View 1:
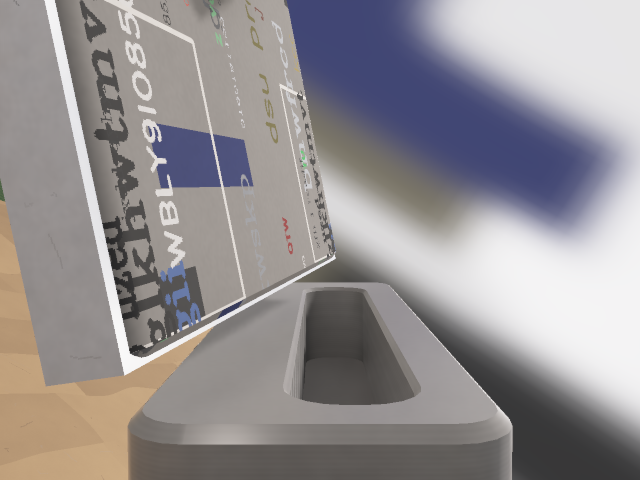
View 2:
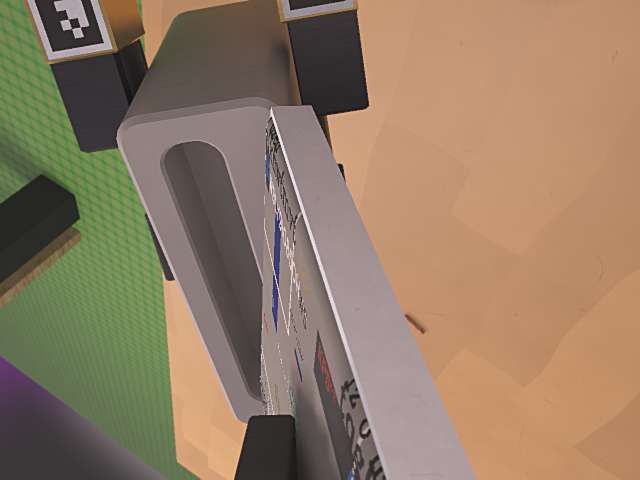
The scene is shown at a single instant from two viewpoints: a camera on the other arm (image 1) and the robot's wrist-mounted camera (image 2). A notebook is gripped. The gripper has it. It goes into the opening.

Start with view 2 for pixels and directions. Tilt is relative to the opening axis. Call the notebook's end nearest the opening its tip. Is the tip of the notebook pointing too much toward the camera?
No
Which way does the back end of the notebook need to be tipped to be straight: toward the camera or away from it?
The back end needs to be tipped away from the camera.
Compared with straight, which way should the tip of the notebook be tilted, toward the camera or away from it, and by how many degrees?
Toward the camera, 3°
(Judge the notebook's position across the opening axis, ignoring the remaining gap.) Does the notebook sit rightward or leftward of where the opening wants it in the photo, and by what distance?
Rightward, 10.1 mm
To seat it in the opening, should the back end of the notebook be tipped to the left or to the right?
left
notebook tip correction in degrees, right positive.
11
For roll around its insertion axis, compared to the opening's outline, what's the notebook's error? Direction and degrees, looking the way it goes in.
Clockwise 14°
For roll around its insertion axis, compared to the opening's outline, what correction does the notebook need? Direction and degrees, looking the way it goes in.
Counterclockwise 14°
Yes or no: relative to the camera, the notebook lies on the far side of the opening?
No
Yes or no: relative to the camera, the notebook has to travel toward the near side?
No
